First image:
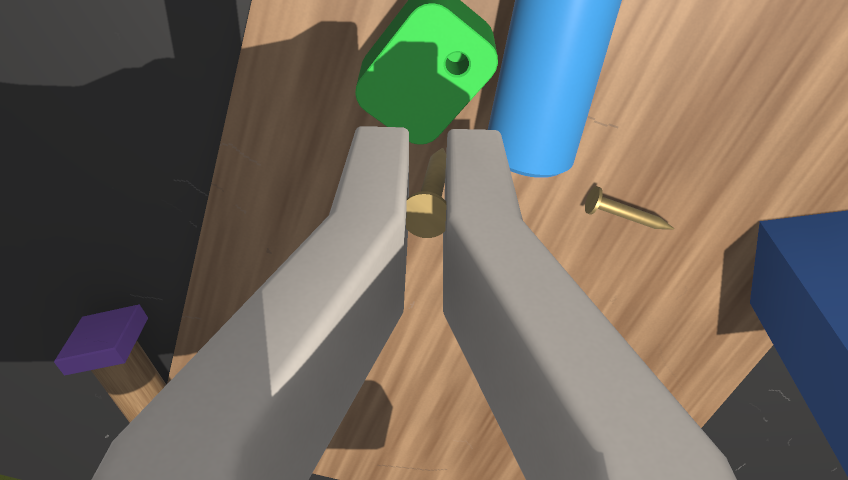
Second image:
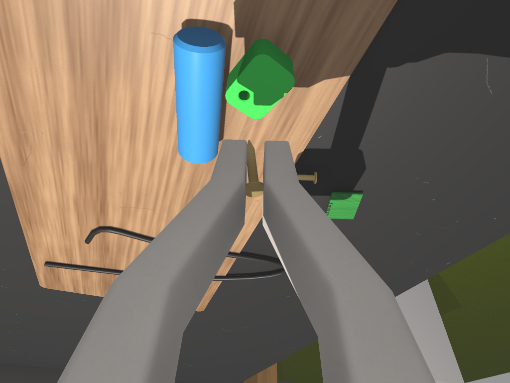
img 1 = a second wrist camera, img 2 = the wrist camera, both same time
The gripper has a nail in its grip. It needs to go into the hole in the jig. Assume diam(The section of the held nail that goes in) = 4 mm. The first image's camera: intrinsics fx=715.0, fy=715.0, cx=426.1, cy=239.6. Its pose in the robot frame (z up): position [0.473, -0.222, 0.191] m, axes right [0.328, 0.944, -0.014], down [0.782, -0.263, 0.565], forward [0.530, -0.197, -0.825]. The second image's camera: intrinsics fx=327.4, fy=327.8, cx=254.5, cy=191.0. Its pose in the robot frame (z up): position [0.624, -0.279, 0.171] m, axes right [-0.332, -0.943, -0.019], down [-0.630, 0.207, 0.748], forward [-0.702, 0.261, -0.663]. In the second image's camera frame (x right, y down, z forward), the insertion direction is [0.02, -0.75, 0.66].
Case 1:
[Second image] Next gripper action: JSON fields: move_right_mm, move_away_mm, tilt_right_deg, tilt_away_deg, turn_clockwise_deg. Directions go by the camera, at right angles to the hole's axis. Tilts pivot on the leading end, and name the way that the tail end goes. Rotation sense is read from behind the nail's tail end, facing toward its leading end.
{"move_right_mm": -3.6, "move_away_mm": 3.4, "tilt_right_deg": -6, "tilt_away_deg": -3, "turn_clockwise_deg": 0}
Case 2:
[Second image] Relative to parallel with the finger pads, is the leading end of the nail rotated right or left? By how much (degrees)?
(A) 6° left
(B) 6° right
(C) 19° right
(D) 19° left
A
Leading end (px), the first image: [442, 149]
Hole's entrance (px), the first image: [457, 64]
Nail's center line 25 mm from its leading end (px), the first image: [428, 206]
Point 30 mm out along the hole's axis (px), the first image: [460, 114]
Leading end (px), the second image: [249, 140]
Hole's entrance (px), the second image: [244, 96]
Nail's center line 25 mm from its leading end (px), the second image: [253, 183]
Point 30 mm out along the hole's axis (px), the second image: [241, 131]
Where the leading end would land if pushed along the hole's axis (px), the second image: [251, 90]
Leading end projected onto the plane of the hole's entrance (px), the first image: [441, 76]
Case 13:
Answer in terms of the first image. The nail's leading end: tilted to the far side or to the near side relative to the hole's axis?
Far side
